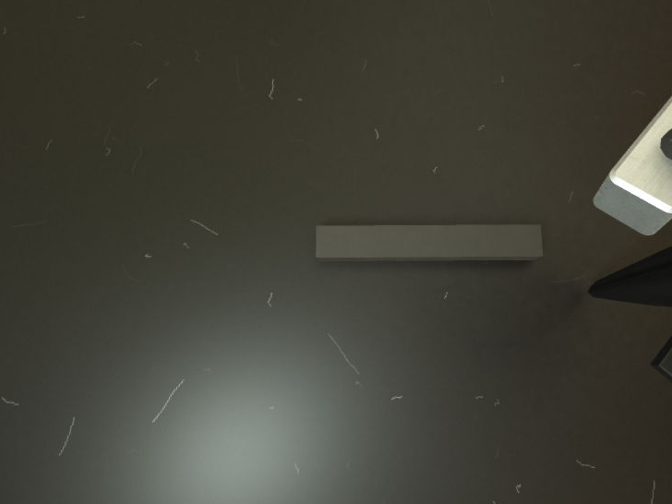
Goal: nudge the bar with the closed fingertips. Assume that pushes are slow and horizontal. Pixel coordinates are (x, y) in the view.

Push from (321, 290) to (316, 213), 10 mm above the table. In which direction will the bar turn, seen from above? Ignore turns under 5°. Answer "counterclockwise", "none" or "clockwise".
clockwise
